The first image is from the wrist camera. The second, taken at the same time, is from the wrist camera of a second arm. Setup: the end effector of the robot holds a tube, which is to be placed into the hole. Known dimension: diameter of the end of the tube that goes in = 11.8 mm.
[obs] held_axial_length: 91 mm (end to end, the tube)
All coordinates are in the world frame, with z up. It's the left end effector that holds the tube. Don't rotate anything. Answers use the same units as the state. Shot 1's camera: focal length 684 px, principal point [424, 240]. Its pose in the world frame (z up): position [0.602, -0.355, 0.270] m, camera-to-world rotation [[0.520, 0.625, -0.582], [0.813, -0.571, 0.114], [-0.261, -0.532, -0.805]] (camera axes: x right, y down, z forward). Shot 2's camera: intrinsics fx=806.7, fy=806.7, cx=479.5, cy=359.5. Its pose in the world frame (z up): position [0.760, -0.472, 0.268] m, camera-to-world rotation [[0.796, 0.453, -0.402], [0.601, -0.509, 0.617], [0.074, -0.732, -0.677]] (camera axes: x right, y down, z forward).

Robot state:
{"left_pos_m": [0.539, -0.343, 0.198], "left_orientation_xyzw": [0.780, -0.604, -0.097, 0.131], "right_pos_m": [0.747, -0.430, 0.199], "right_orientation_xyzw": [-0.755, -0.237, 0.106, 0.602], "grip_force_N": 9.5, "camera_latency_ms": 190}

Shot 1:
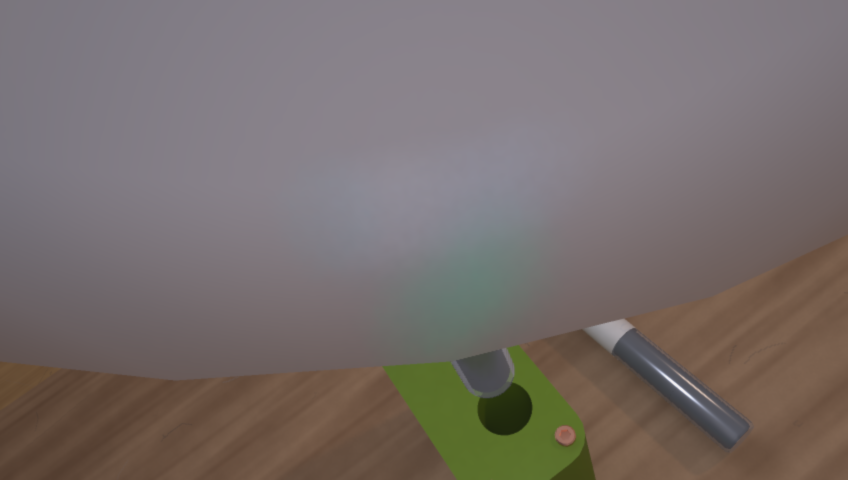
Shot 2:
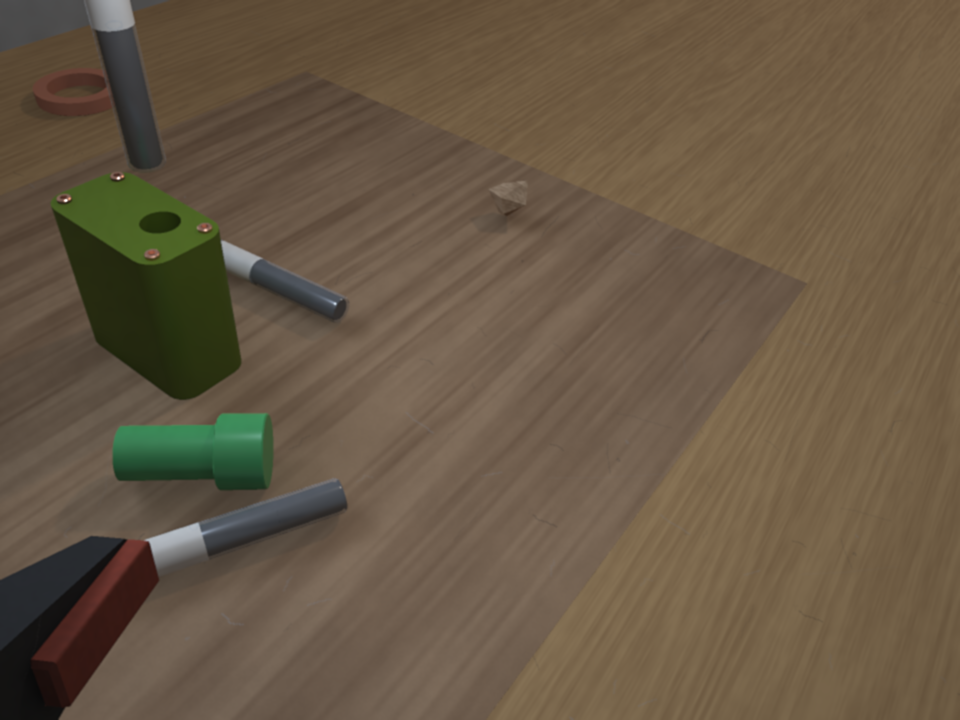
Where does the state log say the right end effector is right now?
[0.747, -0.430, 0.199]

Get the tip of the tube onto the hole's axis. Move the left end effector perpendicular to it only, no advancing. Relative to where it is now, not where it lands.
[0.000, 0.000, 0.000]

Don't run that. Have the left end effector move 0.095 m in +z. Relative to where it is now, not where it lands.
[0.000, 0.000, 0.095]
